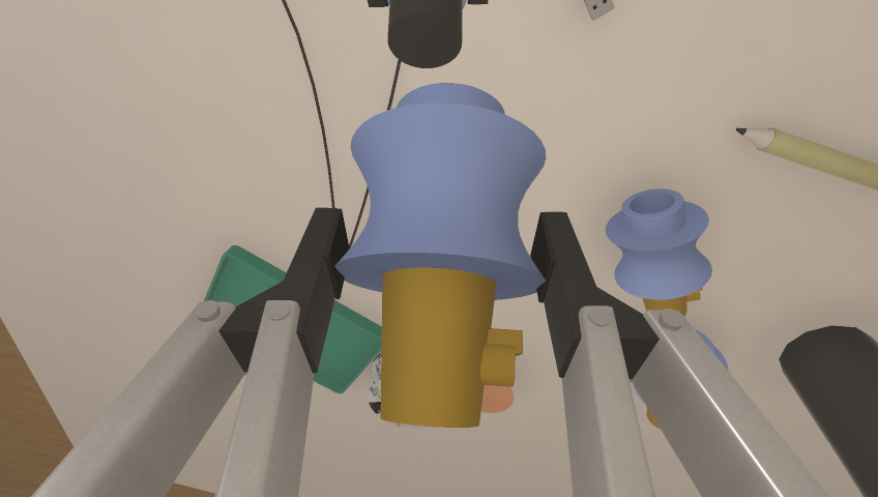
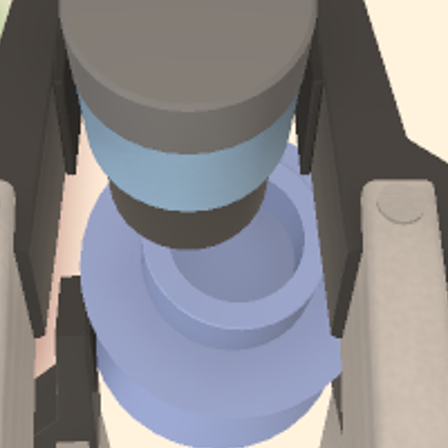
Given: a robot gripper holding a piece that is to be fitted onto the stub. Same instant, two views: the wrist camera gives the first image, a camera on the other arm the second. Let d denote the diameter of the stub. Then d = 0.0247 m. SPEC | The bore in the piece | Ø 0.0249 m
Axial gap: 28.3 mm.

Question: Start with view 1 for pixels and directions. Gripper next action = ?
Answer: Tilt the piece's back end 3° right, pivoting on its leading end. Move the piece 8.7 mm left. Then push it straight on.
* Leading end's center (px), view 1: (450, 117)
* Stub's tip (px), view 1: (424, 43)
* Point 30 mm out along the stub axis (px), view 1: (422, 122)
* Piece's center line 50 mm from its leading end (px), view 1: (439, 273)
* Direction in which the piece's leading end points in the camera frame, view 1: [0.07, -0.96, 0.28]
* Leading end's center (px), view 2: (236, 234)
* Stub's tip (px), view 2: (188, 173)
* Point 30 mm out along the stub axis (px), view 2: (188, 239)
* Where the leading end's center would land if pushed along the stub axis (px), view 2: (244, 171)
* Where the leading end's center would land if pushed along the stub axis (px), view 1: (451, 43)
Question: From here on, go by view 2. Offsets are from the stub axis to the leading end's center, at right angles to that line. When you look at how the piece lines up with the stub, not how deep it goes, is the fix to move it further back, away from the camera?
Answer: No
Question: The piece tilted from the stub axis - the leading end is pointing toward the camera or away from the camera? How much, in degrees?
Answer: 0°
